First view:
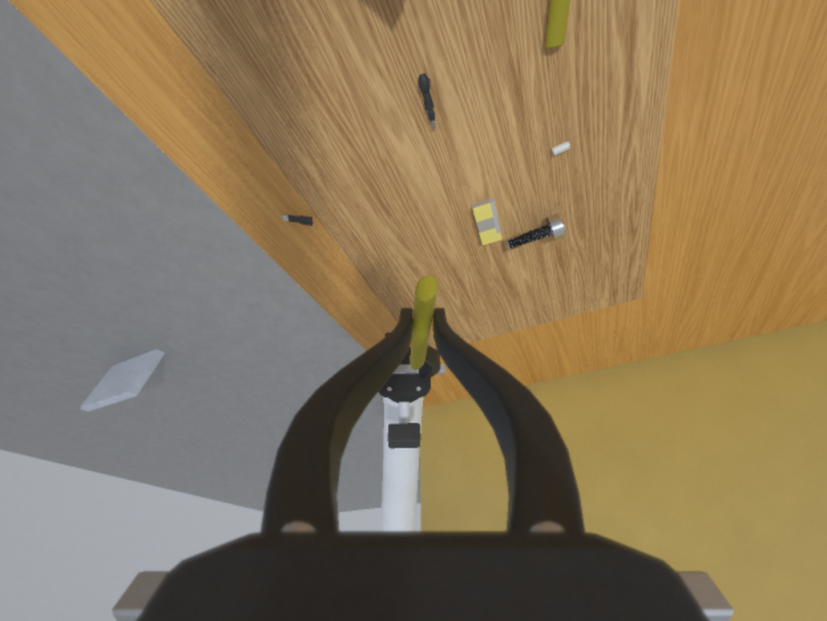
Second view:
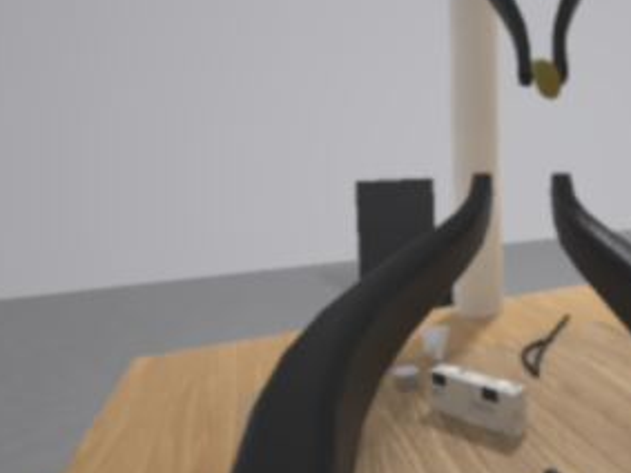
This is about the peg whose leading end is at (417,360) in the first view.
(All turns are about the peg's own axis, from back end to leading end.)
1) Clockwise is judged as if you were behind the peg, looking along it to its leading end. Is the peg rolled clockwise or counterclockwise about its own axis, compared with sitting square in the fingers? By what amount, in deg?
clockwise, 20.0°

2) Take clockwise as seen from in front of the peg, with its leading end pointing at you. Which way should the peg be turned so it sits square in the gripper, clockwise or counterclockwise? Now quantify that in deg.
clockwise, 20.0°

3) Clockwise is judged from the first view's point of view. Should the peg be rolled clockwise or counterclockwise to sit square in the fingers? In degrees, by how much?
counterclockwise, 20.0°
